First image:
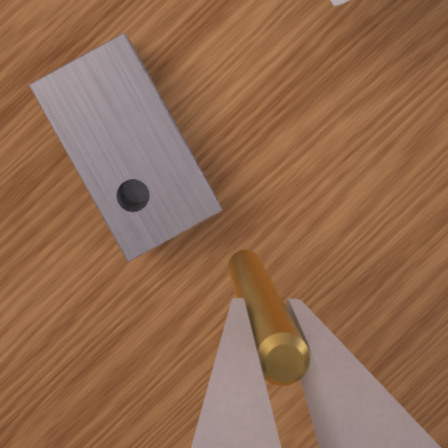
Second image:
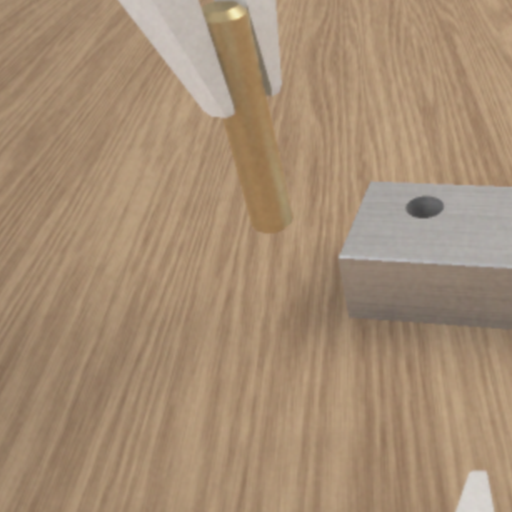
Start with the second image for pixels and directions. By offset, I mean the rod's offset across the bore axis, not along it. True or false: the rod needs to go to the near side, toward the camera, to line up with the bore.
False

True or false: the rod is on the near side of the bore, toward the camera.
True

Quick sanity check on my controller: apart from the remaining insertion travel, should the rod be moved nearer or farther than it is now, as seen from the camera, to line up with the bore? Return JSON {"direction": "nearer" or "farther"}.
{"direction": "farther"}

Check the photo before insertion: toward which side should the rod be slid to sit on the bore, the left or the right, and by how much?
The right, 39 mm

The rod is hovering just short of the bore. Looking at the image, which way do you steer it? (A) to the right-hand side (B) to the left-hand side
A
